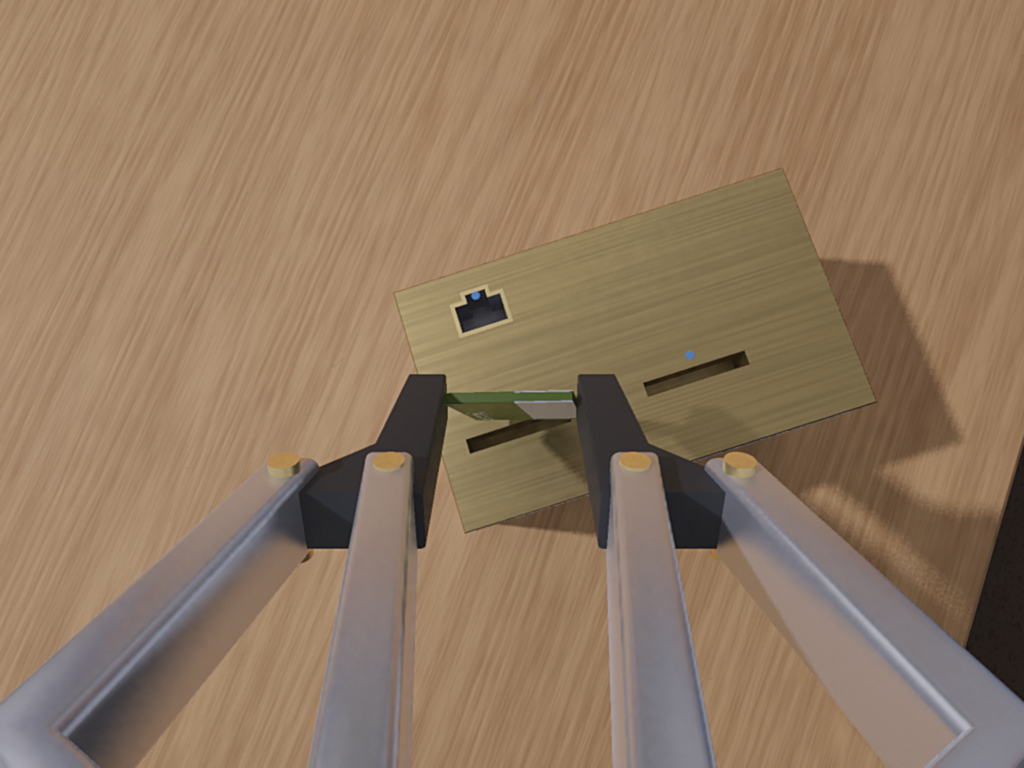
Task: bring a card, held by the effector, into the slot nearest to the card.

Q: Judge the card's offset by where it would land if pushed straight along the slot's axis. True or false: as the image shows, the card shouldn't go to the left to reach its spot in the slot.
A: False

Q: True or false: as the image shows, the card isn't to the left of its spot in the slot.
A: True

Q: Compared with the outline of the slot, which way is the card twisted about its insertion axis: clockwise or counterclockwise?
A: It's twisted clockwise.

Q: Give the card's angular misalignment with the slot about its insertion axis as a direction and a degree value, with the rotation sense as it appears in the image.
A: clockwise 17 deg

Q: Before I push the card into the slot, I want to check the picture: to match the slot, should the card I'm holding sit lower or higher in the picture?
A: lower

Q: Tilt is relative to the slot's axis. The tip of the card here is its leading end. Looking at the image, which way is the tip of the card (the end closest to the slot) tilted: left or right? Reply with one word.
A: right
